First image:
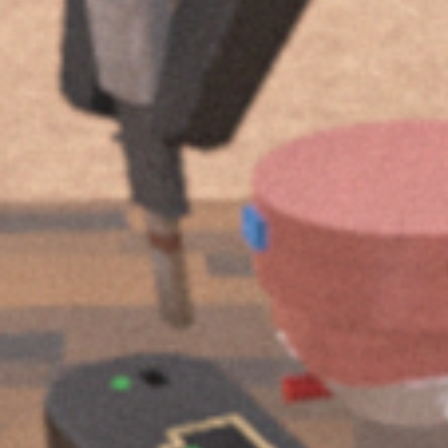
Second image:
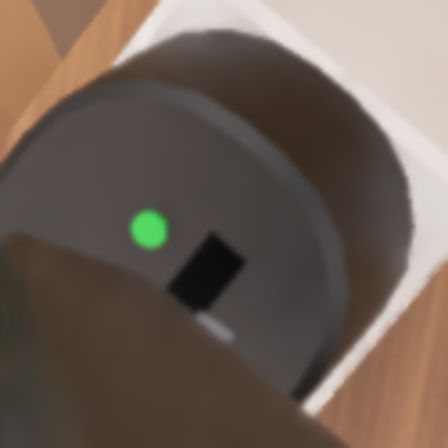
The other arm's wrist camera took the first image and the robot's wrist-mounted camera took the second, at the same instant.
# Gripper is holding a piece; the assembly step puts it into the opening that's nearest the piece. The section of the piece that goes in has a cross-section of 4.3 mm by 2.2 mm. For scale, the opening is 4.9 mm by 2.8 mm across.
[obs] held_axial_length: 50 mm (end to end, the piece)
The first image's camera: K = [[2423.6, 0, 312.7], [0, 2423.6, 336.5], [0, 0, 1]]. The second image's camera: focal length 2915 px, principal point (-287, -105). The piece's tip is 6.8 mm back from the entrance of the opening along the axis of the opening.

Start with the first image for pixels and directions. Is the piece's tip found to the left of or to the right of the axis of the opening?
Right
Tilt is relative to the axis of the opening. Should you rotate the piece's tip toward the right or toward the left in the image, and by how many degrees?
Toward the left, 5°
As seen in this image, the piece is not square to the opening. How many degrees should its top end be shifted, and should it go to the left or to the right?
5 degrees, to the right
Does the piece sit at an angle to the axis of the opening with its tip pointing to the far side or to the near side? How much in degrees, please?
1° to the far side
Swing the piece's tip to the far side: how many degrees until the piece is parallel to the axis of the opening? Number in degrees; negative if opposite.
-1
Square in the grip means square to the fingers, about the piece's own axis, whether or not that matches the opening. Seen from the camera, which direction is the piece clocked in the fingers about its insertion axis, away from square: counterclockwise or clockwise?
clockwise
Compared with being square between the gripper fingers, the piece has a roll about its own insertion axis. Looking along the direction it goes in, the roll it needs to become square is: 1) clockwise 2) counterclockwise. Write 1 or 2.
2
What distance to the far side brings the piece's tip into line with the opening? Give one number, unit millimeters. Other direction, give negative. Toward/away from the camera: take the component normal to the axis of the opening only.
-0.4
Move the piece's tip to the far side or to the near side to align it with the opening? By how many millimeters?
0.4 mm to the near side
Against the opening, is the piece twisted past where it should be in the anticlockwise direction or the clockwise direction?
anticlockwise
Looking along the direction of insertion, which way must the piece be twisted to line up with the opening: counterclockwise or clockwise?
clockwise
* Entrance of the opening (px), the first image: (154, 378)
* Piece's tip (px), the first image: (177, 322)
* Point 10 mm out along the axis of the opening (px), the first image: (150, 299)
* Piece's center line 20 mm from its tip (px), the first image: (153, 163)
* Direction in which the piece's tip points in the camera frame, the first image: [0.11, 0.89, 0.43]
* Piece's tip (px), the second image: (201, 352)
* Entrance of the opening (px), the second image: (205, 275)
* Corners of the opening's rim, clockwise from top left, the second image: (211, 230), (248, 261), (200, 320), (164, 289)
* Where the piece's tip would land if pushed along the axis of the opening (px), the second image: (238, 318)
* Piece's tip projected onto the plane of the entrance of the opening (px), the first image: (180, 375)
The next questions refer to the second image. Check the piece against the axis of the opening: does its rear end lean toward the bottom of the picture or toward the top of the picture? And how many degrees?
Unclear from this view: somewhere between 10° up and 18° down. I'd look again from closer, or from another side.
